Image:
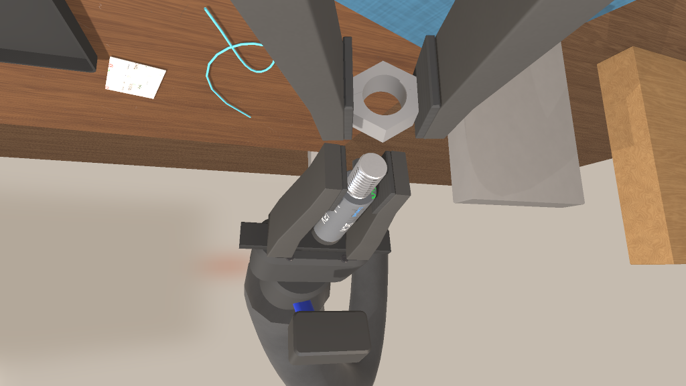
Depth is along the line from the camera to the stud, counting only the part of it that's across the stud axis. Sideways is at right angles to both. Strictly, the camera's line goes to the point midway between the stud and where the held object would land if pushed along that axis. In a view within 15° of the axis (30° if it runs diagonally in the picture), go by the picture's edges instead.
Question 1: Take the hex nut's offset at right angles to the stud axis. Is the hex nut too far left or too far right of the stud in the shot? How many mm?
Left, 8.4 mm

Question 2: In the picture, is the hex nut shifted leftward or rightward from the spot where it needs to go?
It's shifted leftward.

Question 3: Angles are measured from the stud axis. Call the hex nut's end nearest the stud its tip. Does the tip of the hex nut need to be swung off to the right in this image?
No.

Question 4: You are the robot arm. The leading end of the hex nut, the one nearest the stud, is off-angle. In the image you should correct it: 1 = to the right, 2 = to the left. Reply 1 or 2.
2

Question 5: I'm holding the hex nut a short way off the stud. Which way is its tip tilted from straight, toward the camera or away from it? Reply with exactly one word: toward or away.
away

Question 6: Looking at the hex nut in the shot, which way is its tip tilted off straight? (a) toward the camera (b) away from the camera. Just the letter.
b
